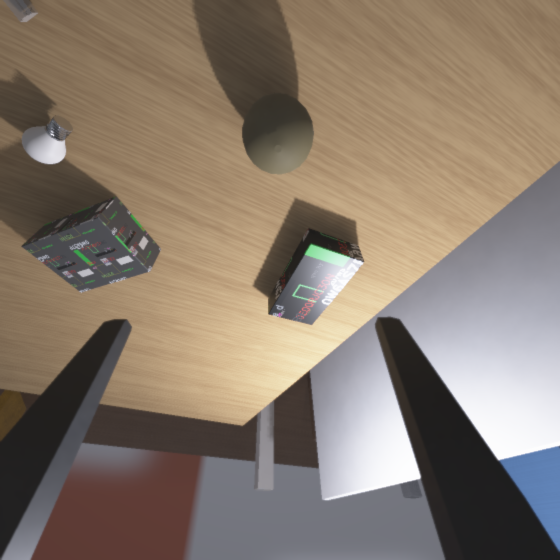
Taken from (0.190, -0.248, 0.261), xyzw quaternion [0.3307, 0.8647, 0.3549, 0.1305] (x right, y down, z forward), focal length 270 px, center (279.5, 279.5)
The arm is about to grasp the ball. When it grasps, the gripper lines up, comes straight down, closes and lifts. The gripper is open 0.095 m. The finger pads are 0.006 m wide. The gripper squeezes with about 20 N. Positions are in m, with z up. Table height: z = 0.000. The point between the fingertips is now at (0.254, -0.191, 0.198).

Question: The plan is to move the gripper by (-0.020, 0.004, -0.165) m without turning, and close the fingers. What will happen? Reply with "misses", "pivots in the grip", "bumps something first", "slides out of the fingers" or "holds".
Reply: holds

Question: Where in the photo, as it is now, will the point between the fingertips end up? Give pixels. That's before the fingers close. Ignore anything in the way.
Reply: (287, 146)

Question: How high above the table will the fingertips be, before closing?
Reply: 0.033 m

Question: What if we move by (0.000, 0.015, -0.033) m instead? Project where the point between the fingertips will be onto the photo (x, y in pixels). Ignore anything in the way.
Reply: (278, 282)

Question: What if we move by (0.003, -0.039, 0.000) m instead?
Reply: (158, 269)

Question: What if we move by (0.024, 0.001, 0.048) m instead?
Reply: (191, 486)

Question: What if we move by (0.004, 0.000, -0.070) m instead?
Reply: (255, 226)
